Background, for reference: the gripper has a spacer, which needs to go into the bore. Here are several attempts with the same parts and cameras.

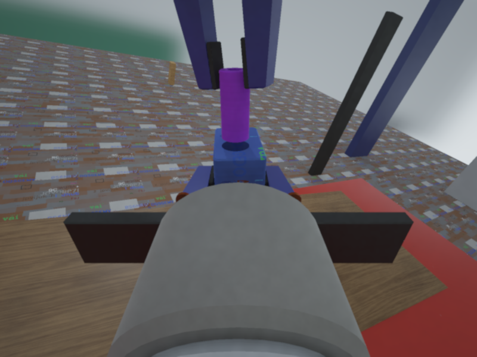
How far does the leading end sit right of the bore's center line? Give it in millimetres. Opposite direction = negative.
0
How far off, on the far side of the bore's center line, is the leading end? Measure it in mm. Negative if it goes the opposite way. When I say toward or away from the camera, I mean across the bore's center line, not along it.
0
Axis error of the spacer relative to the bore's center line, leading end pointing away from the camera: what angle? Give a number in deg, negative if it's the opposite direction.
0
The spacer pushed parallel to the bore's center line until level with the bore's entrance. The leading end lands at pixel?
(235, 145)
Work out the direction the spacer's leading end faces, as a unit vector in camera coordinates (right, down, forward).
[0.00, 0.85, 0.52]

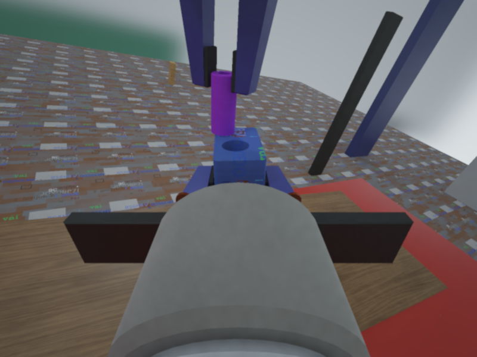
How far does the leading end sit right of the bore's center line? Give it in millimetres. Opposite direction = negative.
-6
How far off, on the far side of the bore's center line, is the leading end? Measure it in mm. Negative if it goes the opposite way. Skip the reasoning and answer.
+18
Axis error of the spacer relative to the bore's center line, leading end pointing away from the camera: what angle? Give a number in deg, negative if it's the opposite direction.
+2
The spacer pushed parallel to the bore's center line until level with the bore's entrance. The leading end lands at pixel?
(222, 132)
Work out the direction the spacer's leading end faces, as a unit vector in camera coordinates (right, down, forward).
[-0.07, 0.83, 0.55]
